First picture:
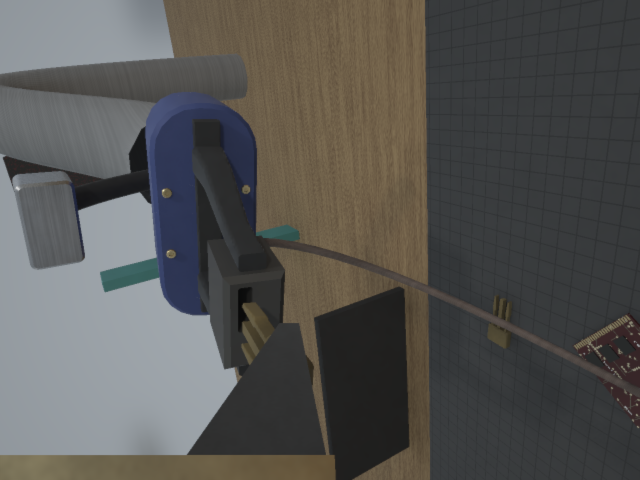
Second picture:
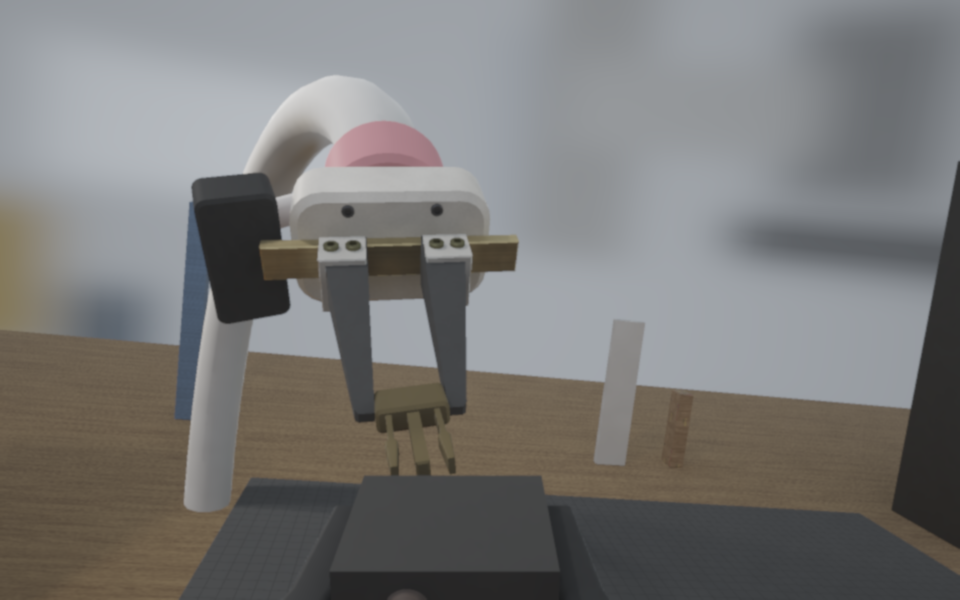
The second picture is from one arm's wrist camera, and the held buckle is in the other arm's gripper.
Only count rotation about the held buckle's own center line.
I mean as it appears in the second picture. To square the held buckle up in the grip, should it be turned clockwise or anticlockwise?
clockwise
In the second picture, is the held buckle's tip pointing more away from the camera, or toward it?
toward
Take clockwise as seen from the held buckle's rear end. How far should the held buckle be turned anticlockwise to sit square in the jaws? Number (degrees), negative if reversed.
4
